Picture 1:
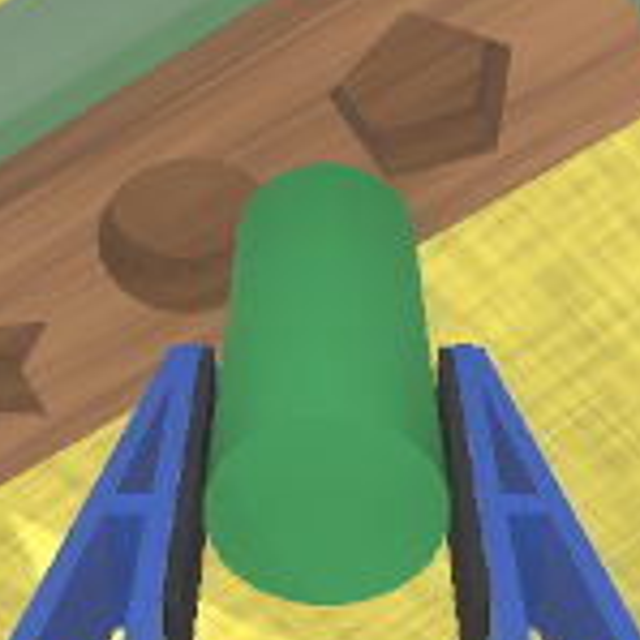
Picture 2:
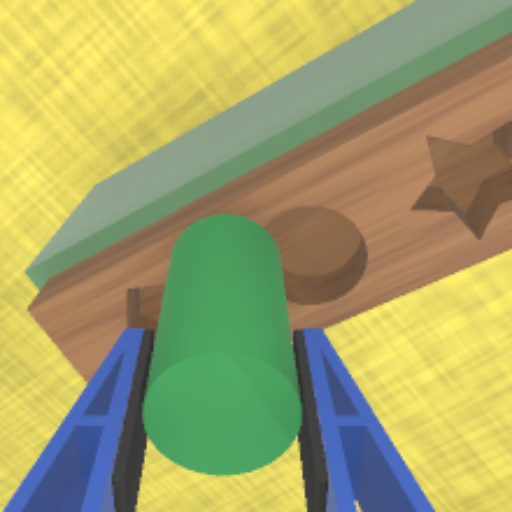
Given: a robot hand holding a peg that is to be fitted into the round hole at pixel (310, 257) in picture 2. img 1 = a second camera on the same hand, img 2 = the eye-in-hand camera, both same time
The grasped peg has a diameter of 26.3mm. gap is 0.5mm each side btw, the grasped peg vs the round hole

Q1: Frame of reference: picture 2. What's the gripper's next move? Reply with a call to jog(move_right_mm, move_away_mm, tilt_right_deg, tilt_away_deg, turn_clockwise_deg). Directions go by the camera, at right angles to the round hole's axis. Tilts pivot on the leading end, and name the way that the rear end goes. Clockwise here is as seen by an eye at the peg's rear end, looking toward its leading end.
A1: jog(20.0, -2.2, -6, 0, 0)
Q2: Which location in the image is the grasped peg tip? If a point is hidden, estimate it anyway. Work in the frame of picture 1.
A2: (326, 241)
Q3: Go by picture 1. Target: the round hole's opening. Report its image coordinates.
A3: (189, 237)
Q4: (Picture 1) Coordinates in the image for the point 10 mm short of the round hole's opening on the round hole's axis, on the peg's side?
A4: (189, 277)
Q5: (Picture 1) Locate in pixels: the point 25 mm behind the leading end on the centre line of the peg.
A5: (326, 353)
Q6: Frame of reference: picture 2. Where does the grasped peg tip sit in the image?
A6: (225, 263)
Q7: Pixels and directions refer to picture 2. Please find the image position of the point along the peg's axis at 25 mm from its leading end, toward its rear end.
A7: (224, 325)
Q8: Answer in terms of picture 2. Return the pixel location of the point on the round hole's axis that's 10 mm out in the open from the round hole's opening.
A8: (310, 278)
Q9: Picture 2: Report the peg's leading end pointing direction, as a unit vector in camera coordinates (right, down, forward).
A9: [0.00, -0.42, 0.91]
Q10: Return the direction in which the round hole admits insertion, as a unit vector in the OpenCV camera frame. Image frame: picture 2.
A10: [0.10, -0.41, 0.91]
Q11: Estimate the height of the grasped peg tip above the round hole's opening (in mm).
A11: 4.3 mm
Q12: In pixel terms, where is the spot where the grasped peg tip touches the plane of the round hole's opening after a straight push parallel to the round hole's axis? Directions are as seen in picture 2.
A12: (227, 255)
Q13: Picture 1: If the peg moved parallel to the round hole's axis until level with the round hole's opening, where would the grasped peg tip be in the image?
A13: (323, 225)
